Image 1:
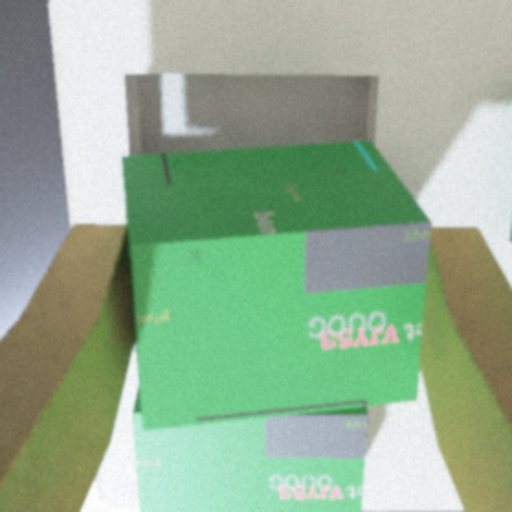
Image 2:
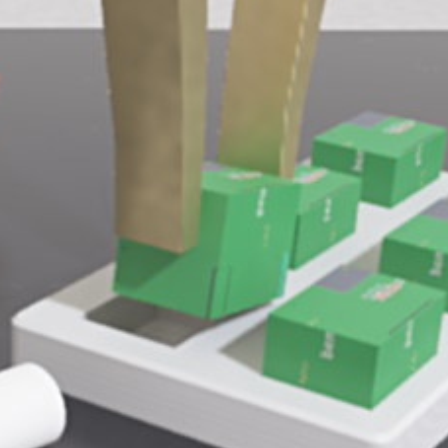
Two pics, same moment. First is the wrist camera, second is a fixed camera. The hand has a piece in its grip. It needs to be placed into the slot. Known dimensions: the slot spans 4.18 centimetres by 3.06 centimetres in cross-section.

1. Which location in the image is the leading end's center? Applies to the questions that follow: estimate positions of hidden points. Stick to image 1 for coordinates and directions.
(249, 230)
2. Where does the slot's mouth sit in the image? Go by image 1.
(251, 160)
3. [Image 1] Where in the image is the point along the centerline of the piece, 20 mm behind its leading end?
(269, 288)
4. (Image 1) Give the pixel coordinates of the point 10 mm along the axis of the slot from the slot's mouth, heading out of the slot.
(249, 185)
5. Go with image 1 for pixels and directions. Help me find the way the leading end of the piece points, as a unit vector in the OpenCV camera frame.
[-0.18, -0.42, 0.89]
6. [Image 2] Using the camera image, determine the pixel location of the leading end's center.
(199, 294)
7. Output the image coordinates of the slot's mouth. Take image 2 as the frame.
(167, 307)
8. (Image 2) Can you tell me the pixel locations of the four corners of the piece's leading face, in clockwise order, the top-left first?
(111, 292), (189, 272), (283, 297), (210, 319)
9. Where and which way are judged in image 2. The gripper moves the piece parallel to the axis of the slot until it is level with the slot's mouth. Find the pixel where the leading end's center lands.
(198, 317)
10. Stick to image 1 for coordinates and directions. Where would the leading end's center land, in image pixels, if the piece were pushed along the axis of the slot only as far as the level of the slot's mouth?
(250, 212)
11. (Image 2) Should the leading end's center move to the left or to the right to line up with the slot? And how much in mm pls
9 mm left
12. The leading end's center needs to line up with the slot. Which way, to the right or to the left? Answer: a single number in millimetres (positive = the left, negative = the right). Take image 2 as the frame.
9
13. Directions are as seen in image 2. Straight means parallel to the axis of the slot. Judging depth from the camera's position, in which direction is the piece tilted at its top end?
Away from the camera's position
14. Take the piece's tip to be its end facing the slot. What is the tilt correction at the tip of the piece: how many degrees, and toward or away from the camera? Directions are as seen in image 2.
10° away from the camera
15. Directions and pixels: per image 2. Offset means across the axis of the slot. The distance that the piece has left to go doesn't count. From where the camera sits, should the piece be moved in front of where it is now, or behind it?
behind
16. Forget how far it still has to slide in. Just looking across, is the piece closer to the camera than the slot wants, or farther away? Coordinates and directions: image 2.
closer
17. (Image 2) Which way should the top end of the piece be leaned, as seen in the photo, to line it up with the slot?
Left
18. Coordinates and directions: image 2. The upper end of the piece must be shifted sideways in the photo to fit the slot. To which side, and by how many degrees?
Left, 4°
